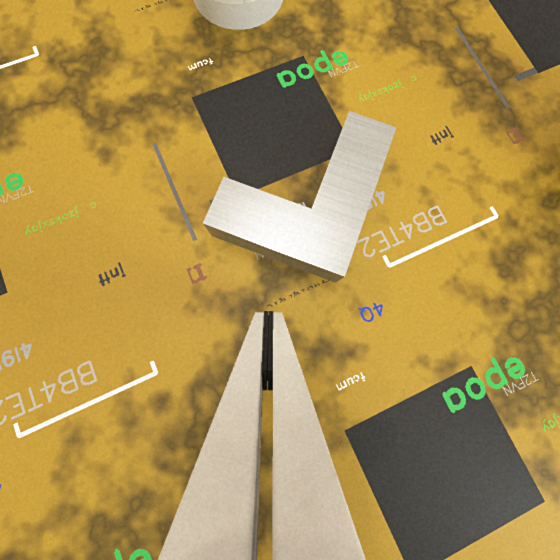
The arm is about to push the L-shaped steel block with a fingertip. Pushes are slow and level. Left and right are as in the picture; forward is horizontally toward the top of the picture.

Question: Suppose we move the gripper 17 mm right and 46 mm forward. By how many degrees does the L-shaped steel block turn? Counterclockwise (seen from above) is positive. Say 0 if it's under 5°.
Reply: 0

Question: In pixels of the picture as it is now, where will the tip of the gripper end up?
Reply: (300, 236)
